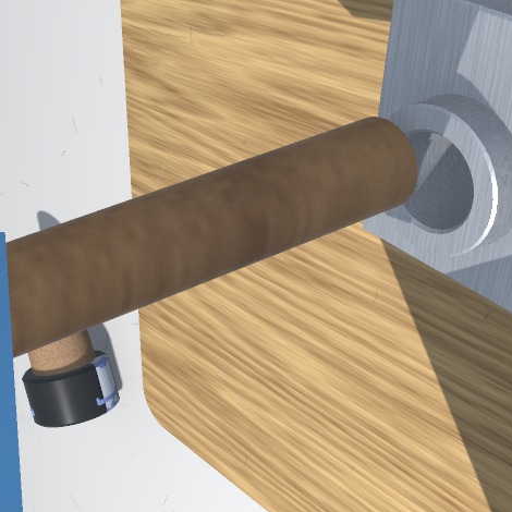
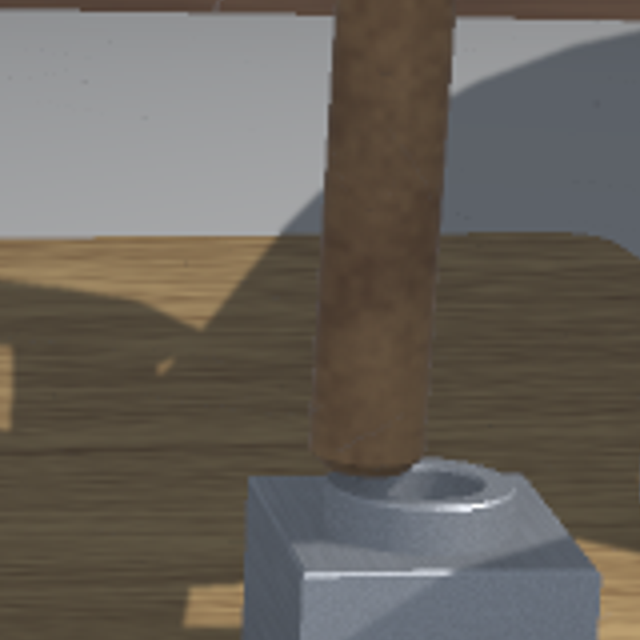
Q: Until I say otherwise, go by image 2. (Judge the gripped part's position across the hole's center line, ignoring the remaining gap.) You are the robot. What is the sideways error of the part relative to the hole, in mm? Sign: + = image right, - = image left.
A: -7.0 mm
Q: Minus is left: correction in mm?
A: 7.0 mm
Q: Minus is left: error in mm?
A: -7.0 mm
